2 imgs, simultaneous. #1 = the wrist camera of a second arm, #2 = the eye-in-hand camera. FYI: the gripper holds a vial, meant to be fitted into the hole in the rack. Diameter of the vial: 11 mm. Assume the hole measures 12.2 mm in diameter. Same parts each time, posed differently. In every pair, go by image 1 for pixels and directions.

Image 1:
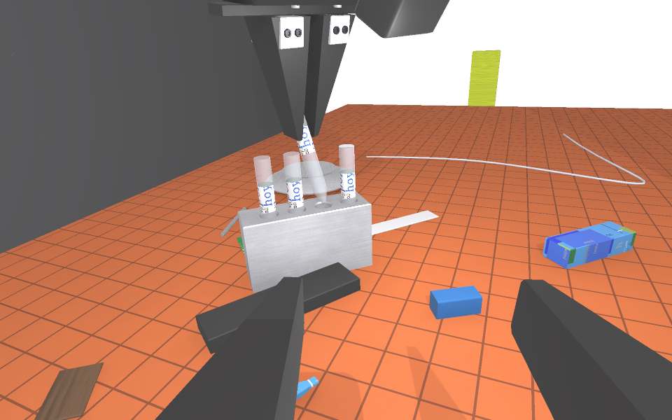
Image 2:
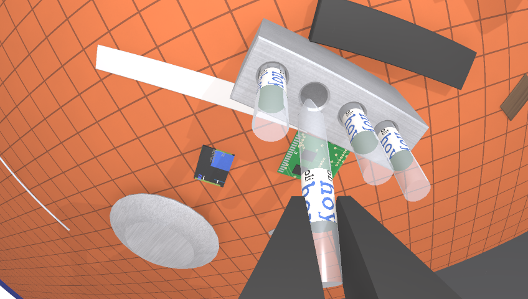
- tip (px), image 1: [324, 202]
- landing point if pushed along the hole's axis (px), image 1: [324, 203]

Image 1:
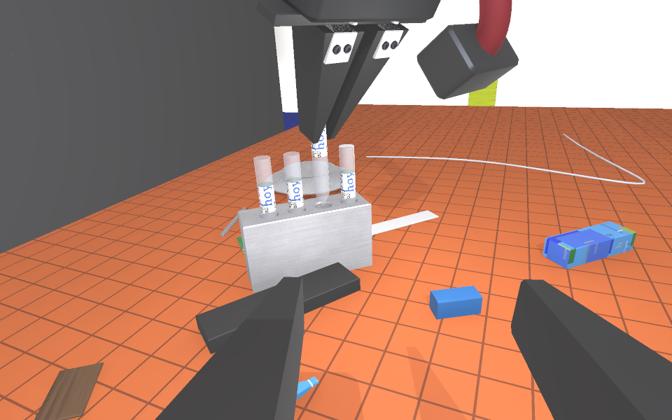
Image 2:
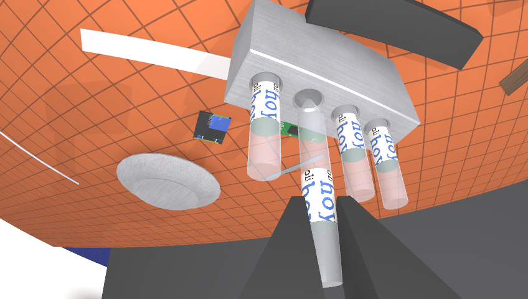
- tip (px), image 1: [323, 204]
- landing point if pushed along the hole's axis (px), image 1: [323, 204]
